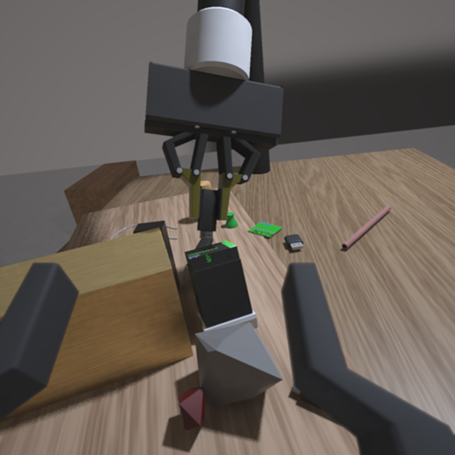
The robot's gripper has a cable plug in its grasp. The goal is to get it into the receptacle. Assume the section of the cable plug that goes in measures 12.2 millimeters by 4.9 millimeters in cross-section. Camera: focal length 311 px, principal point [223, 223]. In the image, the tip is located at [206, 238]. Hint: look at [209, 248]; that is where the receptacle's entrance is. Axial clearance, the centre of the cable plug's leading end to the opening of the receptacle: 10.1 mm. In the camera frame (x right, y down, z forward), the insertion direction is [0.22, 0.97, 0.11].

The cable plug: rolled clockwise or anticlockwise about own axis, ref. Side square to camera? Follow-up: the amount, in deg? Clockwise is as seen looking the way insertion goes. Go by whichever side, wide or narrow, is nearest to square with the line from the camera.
Can't tell exactly from this view: somewhere between 5.0° anticlockwise and 41.0° anticlockwise. A closer look or another angle would help.
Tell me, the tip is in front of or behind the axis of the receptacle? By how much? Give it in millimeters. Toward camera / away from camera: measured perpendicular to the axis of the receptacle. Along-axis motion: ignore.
Hard to tell from this view: probably between 2.0 mm in front and 20.0 mm behind. A closer look or another angle would help.
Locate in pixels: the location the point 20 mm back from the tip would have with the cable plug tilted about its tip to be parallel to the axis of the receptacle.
[201, 217]
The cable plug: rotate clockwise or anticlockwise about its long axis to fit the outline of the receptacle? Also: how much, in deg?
Can't tell exactly from this view: probably between 16.0° clockwise and 20.0° anticlockwise. A closer look or another angle would help.
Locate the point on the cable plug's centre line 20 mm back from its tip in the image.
[207, 217]
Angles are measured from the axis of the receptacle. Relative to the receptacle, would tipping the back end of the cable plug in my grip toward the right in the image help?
No
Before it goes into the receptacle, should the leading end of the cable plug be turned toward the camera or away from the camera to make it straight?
away
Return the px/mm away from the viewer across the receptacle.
0.2
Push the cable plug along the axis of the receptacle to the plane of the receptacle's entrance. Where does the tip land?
[208, 248]
